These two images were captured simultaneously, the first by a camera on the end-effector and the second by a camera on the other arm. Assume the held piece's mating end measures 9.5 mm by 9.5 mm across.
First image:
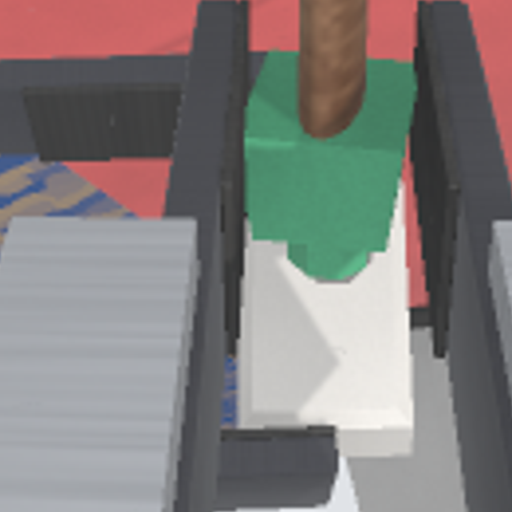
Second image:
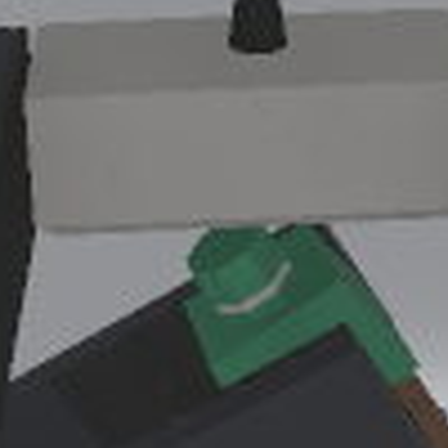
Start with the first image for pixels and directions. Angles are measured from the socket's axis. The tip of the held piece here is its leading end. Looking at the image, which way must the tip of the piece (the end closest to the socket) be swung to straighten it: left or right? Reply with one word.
right
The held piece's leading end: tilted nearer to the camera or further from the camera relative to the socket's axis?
nearer
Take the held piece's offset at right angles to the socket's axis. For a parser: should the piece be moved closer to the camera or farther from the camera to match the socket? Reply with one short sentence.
It should be moved farther from the camera.
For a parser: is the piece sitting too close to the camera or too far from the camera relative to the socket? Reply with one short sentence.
It is too close to the camera.
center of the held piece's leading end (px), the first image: [329, 256]
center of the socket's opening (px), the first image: [334, 248]
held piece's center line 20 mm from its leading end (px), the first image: [331, 114]
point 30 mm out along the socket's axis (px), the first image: [326, 137]
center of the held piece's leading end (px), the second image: [223, 243]
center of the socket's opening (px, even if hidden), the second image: [259, 182]
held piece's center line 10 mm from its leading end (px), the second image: [269, 305]
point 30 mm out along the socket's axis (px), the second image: [262, 411]
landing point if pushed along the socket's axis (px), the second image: [221, 185]
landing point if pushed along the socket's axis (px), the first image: [330, 278]
